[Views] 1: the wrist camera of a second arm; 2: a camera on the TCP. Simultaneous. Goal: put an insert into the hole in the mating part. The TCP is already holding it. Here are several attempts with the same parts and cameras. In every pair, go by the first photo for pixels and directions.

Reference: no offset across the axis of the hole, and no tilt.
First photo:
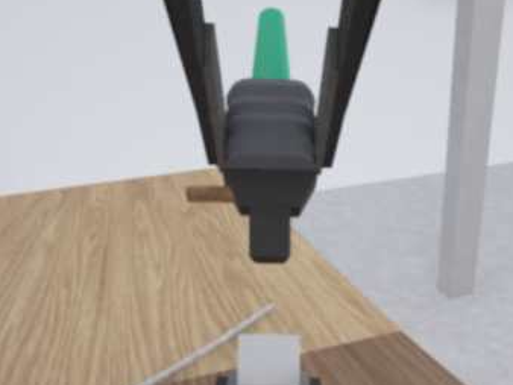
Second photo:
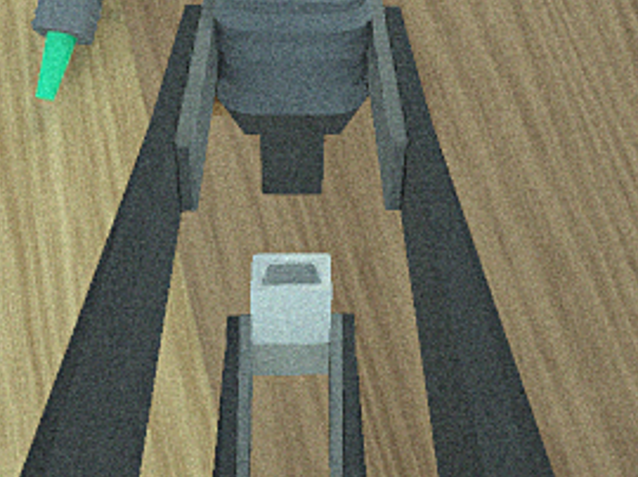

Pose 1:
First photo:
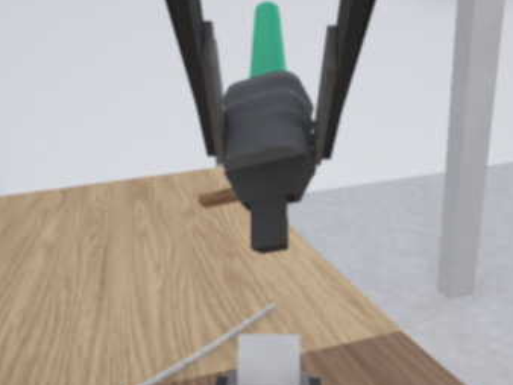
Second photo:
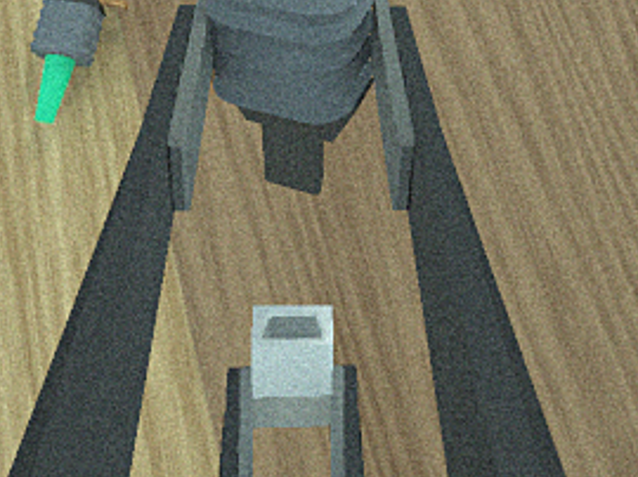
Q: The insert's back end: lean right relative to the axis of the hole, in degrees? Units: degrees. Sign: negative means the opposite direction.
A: -1
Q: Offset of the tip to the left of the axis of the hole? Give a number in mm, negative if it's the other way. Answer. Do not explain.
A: -0.5
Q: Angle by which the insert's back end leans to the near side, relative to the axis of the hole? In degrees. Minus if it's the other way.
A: 3
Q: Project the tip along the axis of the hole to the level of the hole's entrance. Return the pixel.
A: [270, 347]

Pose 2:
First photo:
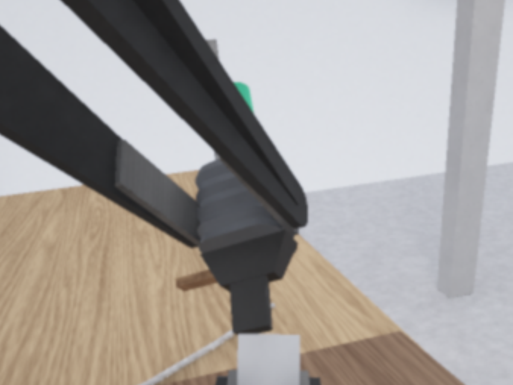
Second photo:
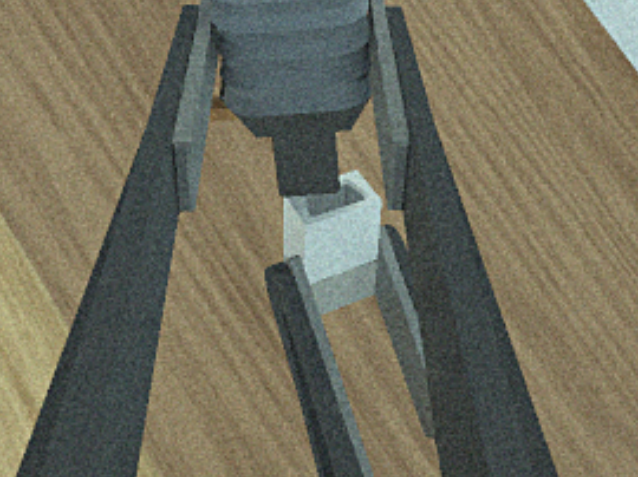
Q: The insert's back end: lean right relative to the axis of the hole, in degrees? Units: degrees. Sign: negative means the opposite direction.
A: -5
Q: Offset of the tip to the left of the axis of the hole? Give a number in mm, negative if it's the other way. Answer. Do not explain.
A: 3.7
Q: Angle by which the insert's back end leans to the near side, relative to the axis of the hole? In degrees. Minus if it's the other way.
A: -3
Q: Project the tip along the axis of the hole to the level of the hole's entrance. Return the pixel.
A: [254, 340]
